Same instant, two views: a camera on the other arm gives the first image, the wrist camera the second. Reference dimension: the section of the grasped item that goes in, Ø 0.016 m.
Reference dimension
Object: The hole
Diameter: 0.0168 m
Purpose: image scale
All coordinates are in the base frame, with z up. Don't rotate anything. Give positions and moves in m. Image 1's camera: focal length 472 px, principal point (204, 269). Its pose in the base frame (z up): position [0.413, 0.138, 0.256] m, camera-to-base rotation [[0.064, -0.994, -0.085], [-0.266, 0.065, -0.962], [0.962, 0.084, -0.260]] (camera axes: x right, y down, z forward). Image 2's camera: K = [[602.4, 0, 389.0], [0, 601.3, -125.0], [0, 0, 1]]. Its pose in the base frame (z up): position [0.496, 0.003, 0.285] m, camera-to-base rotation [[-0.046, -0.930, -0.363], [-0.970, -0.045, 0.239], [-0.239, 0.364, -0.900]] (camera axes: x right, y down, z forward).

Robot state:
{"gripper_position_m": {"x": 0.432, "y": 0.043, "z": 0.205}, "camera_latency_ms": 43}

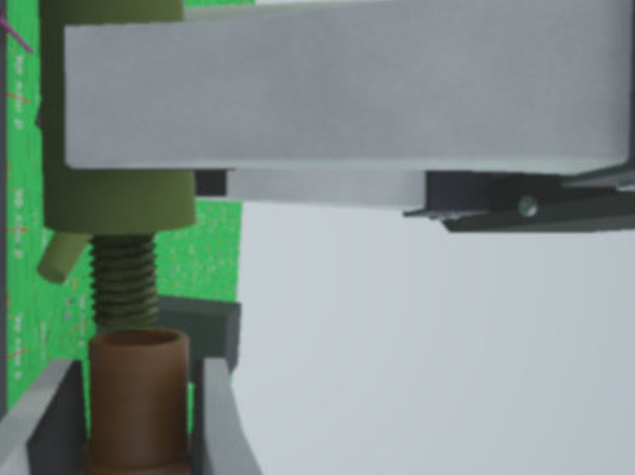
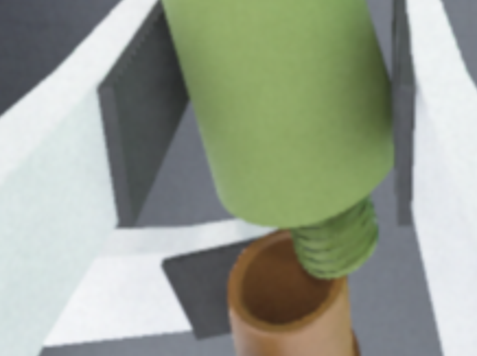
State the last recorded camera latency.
43 ms
